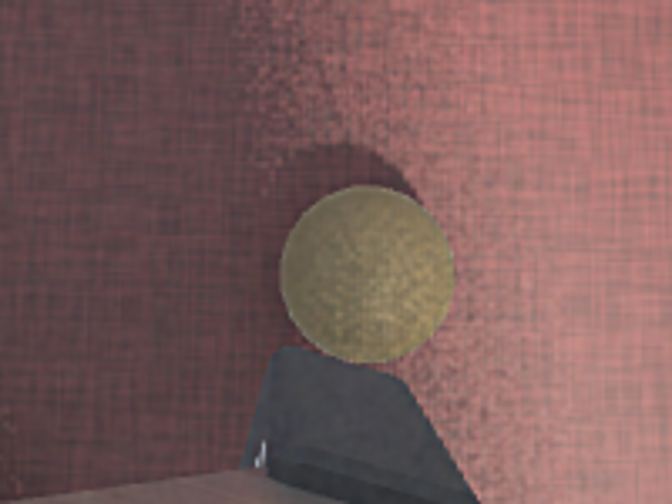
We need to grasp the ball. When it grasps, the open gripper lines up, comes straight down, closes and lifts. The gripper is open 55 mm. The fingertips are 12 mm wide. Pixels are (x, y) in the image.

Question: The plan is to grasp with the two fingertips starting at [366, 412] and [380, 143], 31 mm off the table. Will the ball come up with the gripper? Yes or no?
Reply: No
